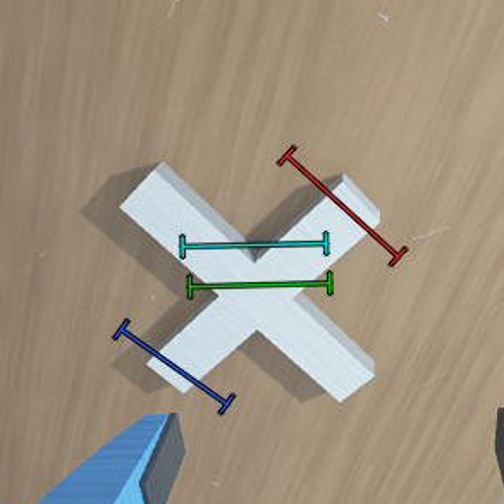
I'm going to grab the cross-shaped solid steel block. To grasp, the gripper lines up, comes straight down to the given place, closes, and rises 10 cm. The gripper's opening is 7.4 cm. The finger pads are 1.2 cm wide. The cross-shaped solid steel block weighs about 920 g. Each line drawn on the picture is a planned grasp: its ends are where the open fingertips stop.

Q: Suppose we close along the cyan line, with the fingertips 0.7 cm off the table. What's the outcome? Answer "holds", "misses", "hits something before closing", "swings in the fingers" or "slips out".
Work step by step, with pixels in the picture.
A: Open fingertips: (182, 246) and (326, 243)
Way in: a finger hits the cross-shaped solid steel block at (327, 238).
Answer: hits something before closing
